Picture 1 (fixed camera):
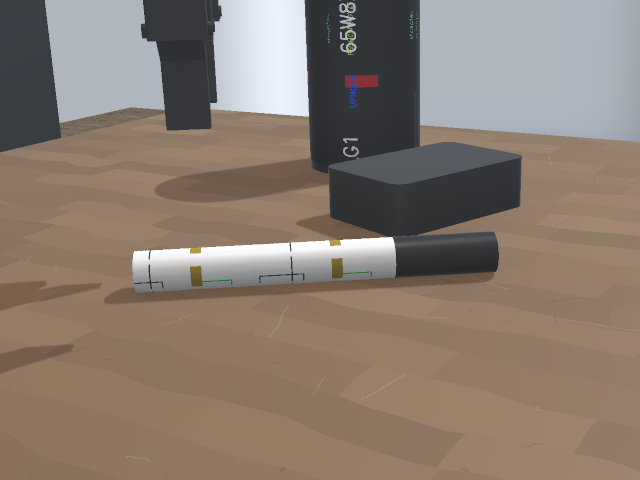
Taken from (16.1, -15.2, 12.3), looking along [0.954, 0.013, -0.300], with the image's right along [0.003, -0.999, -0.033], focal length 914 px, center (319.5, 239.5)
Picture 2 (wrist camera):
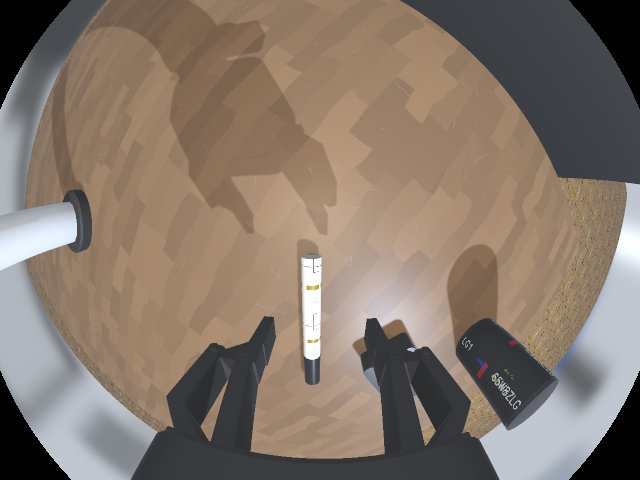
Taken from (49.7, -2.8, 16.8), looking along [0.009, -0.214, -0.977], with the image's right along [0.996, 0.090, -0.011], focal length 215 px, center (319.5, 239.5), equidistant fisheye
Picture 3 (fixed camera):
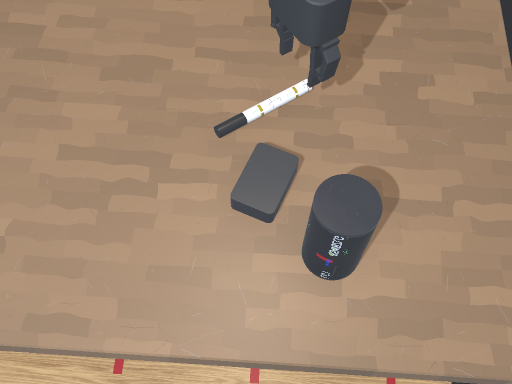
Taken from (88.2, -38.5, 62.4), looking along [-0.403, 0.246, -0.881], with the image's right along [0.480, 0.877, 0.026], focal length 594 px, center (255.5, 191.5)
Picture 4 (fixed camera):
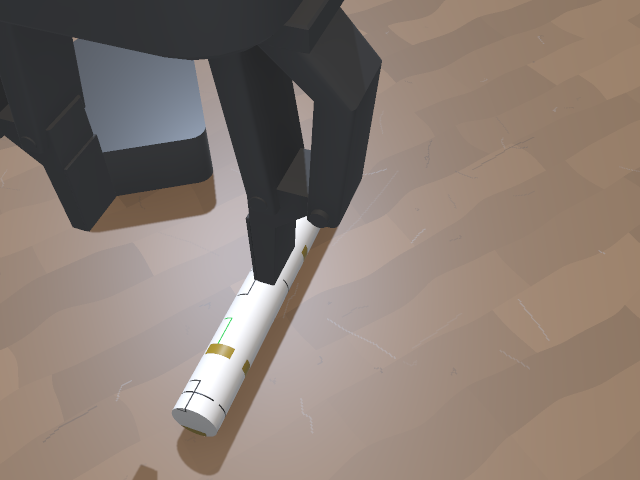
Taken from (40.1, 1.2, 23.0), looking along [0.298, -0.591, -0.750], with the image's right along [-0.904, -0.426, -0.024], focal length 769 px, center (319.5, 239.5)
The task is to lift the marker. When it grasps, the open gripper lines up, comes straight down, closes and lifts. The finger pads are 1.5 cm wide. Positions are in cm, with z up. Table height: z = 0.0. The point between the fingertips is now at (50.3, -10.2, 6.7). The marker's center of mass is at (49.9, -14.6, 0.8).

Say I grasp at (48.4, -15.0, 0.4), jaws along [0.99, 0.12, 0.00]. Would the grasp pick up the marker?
Yes
